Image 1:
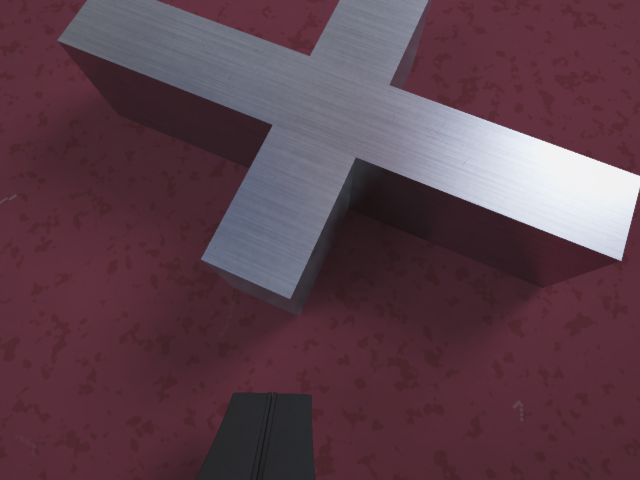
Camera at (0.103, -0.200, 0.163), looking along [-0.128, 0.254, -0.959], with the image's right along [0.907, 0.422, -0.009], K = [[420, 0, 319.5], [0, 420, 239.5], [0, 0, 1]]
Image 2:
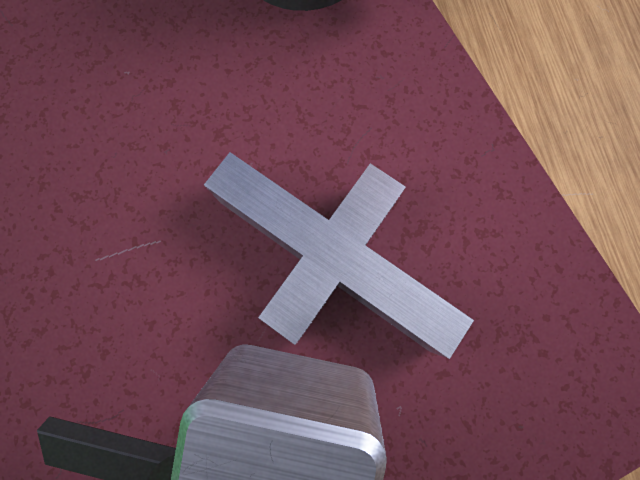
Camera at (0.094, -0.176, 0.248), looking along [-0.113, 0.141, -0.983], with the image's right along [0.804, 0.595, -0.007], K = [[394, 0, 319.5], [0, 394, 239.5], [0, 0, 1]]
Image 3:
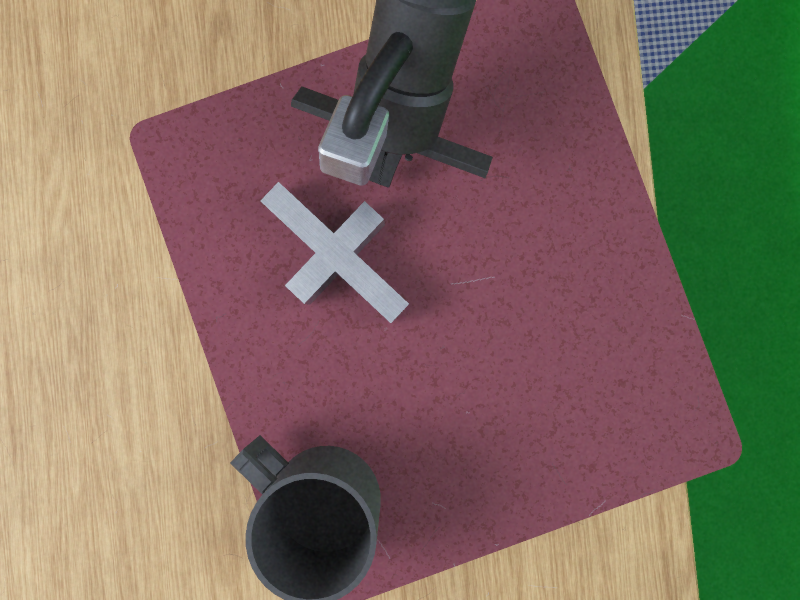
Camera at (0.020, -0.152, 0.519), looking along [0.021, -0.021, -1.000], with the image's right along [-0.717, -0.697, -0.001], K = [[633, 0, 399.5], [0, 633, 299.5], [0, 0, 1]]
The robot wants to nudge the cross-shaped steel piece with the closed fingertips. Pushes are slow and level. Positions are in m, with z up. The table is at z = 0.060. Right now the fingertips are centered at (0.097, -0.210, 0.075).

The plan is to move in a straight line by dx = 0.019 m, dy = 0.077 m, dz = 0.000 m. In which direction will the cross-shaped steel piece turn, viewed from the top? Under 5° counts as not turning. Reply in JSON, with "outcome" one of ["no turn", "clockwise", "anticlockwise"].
{"outcome": "anticlockwise"}
